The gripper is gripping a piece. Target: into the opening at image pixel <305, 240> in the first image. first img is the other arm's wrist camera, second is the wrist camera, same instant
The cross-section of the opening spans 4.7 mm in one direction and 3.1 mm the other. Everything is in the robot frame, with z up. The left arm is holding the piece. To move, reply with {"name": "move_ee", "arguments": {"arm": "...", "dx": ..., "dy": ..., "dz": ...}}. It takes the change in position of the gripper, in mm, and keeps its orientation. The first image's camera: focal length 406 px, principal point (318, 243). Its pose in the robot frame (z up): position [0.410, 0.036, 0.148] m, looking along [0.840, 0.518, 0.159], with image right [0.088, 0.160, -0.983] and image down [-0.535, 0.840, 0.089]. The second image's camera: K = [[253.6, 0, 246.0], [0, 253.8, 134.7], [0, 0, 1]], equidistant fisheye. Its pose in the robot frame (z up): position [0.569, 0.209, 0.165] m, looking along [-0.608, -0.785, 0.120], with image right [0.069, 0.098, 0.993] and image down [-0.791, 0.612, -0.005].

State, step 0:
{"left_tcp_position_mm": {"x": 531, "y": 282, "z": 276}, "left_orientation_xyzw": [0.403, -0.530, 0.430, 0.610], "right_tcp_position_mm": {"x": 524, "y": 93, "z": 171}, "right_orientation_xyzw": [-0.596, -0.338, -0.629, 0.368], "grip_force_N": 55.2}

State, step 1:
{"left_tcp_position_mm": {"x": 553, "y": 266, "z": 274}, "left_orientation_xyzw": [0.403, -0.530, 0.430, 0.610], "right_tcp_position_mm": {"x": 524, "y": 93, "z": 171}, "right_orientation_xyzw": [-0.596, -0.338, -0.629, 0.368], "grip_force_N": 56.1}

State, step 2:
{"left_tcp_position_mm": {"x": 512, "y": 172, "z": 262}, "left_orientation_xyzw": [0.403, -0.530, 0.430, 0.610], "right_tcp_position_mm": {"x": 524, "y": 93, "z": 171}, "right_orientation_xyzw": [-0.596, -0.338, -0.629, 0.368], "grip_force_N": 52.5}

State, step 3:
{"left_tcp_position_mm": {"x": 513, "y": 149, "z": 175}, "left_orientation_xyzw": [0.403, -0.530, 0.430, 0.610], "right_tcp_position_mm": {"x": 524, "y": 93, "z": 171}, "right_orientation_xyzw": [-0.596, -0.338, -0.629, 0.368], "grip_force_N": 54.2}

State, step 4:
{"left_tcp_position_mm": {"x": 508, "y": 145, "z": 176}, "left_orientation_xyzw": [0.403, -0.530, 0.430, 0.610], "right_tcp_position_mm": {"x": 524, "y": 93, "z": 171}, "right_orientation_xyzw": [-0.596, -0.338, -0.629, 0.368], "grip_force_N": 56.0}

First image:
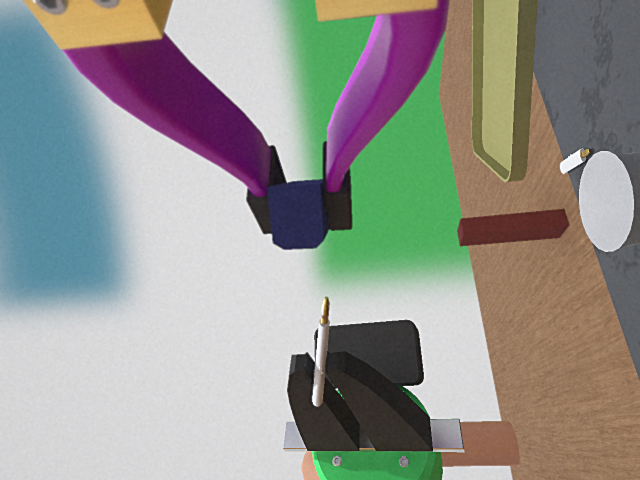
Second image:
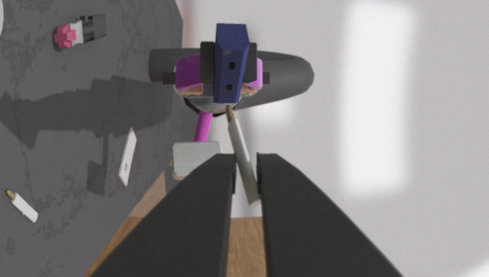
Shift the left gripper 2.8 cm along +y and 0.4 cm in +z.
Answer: {"name": "move_ee", "arguments": {"arm": "left", "dx": 0, "dy": 28, "dz": 4}}
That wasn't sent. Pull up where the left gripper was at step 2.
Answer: {"x": 512, "y": 172, "z": 262}
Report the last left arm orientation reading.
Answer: [0.403, -0.530, 0.430, 0.610]
